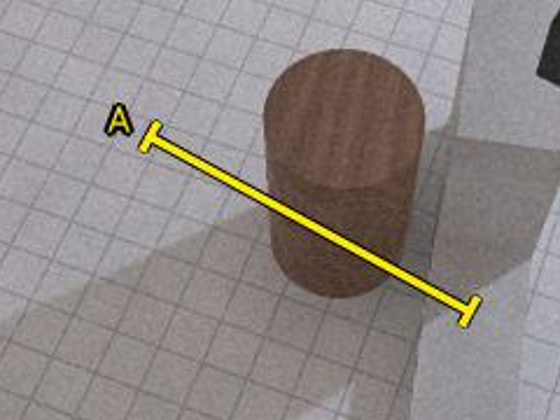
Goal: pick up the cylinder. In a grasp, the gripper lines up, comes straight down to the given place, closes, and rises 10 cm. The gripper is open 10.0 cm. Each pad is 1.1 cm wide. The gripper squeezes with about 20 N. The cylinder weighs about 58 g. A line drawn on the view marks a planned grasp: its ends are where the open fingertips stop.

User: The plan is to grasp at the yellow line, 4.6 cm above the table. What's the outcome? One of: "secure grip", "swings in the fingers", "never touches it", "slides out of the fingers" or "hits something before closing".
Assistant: slides out of the fingers
